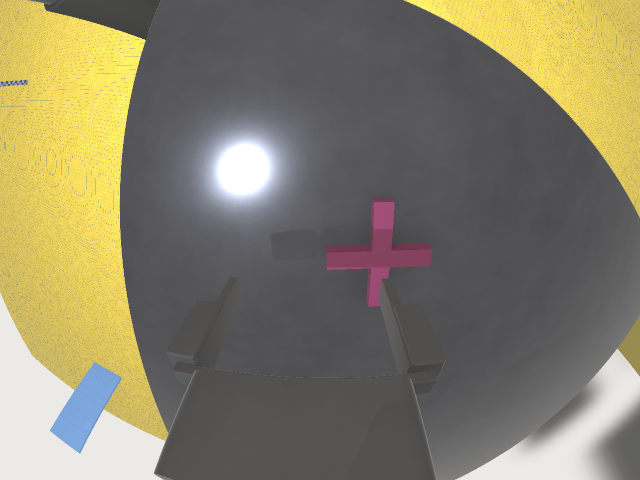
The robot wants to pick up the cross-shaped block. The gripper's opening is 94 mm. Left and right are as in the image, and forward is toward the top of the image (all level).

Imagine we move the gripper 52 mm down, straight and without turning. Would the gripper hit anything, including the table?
Yes.

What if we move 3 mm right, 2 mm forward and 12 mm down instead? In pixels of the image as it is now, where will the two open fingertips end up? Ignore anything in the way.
(249, 275) and (381, 276)

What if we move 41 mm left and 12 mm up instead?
(182, 293) and (317, 299)

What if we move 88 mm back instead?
(259, 366) and (365, 368)

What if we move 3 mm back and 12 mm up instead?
(236, 301) and (381, 302)

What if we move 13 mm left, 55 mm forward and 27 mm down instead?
(225, 198) and (361, 196)

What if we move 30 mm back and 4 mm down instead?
(248, 316) and (373, 318)

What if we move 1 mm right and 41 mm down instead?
(255, 258) and (371, 259)
